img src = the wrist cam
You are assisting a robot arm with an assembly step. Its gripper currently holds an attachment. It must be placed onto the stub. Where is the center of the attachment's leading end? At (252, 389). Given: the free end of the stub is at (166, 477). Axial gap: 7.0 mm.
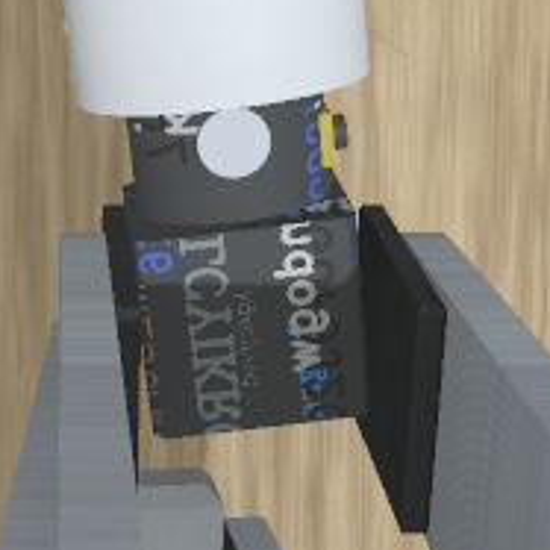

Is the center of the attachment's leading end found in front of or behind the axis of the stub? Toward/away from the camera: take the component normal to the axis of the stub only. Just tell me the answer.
Behind
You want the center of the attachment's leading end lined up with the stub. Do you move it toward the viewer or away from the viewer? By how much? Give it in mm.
Toward, 6.0 mm
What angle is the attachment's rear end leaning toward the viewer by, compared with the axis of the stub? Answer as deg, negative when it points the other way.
1
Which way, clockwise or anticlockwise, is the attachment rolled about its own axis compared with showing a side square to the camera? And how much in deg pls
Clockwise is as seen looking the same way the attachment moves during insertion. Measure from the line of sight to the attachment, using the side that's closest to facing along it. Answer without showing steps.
Anticlockwise, 4°
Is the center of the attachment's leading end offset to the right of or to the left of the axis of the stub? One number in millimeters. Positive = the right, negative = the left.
8.0
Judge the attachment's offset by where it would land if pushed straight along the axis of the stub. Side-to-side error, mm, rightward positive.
8.0 mm
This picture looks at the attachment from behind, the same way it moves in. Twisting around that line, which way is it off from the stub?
Clockwise.
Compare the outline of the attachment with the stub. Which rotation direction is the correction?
Counterclockwise
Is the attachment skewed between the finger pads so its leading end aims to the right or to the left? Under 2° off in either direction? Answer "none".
Right
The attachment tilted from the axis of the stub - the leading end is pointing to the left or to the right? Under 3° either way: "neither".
Right
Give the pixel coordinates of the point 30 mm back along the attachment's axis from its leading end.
(223, 98)
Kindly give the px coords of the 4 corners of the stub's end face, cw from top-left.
(128, 471), (197, 467), (204, 483), (134, 487)
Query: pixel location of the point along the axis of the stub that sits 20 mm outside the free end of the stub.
(171, 285)
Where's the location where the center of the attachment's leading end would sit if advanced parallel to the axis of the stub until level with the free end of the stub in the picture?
(249, 452)
